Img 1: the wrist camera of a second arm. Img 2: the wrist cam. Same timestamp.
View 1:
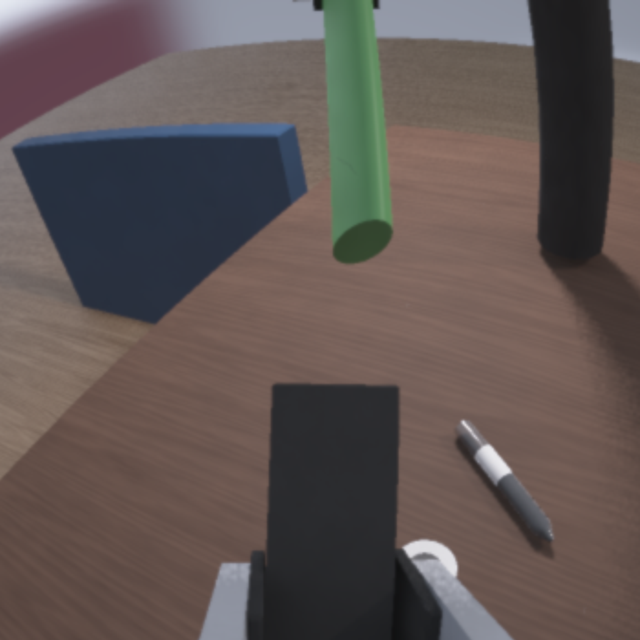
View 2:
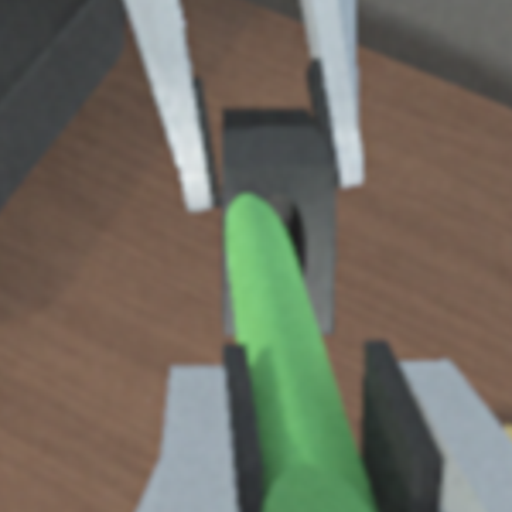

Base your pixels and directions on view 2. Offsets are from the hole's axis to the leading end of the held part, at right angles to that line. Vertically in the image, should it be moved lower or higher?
Lower

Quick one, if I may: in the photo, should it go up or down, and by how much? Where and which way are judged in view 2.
Down, 5.7 mm

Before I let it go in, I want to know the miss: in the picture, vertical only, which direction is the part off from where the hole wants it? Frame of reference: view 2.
Up

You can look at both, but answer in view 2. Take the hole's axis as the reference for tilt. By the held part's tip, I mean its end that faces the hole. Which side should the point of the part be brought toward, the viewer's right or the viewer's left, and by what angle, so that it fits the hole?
The viewer's right, 2°

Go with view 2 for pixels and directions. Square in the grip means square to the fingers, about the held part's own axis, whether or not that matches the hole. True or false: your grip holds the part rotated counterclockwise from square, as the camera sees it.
True

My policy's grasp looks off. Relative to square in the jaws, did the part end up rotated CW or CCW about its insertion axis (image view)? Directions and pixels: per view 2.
CCW

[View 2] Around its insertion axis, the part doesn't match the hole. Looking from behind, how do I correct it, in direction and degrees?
Clockwise by 17°

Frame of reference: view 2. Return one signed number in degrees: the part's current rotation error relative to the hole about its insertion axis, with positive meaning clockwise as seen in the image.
-17

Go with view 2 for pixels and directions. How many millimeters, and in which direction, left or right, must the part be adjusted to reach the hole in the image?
3.5 mm, right
